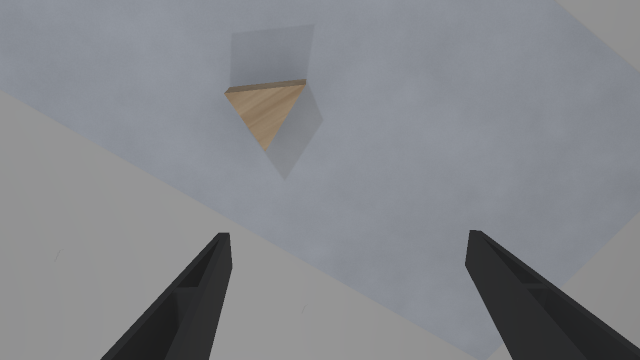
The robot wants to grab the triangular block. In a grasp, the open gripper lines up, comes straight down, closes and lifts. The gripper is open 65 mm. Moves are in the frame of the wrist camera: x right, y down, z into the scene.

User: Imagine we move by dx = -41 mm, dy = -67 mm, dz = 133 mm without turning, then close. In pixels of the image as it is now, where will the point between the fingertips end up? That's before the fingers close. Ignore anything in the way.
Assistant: [262, 96]

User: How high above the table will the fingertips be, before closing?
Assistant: 10 mm

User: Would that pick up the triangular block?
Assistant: Yes.

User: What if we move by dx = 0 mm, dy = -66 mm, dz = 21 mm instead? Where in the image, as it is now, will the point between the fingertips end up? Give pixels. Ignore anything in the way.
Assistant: [345, 35]
